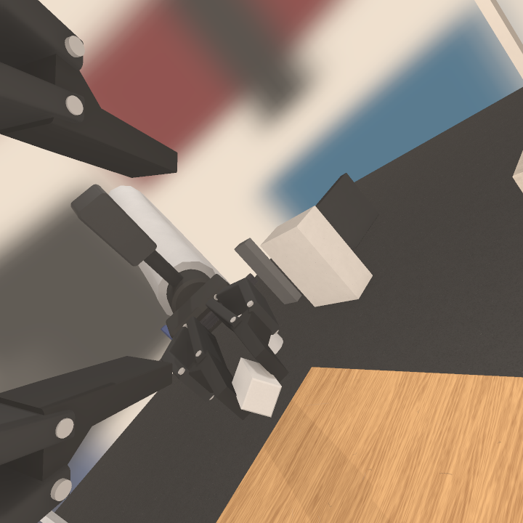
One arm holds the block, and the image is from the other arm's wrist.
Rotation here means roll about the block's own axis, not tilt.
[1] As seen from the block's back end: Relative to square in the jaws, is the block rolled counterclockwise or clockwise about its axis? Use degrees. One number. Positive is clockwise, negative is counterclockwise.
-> 27

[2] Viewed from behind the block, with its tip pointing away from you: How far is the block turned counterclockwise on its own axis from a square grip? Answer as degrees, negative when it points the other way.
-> -27

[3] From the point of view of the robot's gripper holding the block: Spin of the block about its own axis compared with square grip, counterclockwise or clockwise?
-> clockwise

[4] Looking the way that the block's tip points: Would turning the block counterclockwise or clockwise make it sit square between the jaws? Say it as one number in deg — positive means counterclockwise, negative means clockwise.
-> 27
